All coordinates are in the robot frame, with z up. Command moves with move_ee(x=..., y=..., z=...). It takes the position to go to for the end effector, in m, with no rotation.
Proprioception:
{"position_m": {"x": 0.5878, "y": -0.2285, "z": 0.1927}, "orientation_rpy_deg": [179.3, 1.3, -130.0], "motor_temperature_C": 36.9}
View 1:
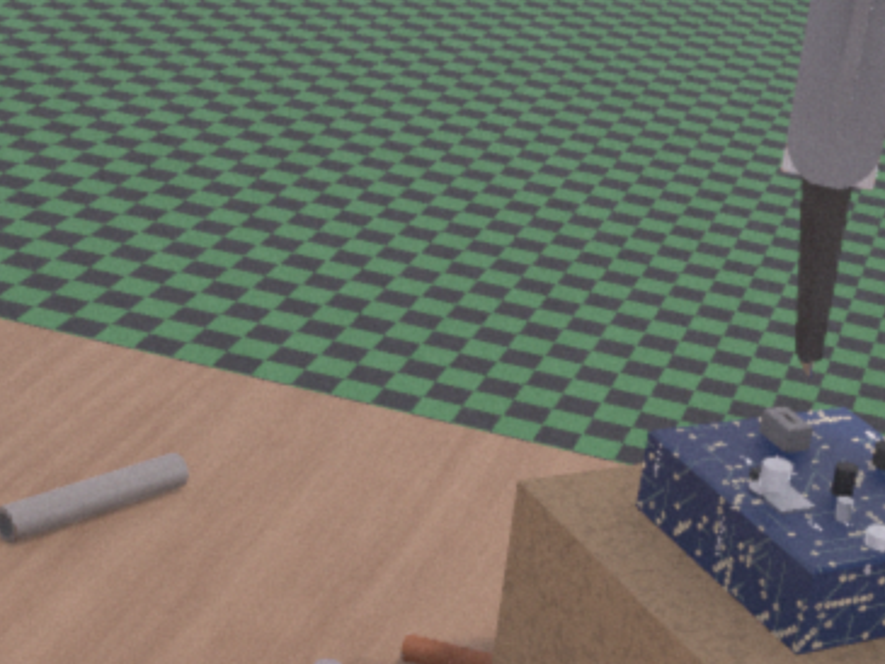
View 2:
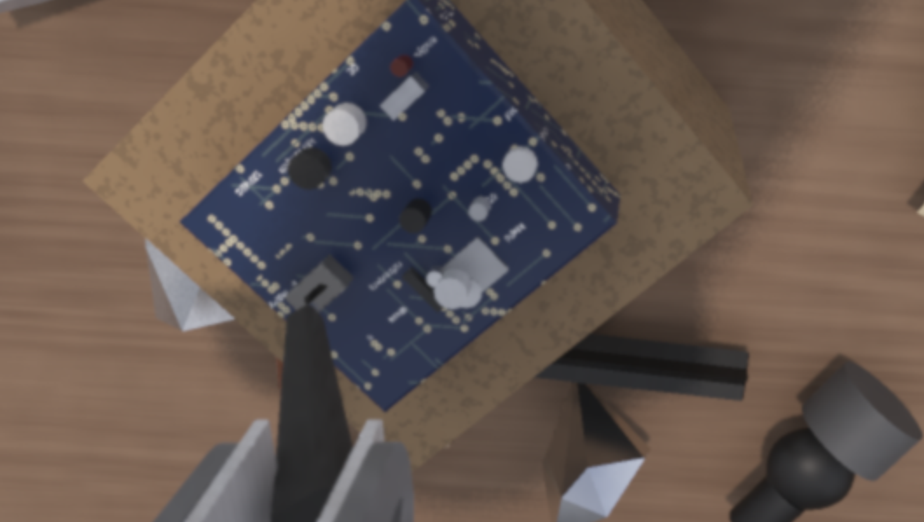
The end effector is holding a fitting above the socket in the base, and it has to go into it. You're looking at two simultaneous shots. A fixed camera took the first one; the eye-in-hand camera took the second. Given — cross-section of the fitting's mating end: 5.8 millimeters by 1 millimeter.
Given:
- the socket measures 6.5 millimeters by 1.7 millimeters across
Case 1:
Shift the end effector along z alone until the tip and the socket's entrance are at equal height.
move_ee(x=0.5878, y=-0.2285, z=0.1791)

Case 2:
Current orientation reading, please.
[179.3, 1.3, -130.0]
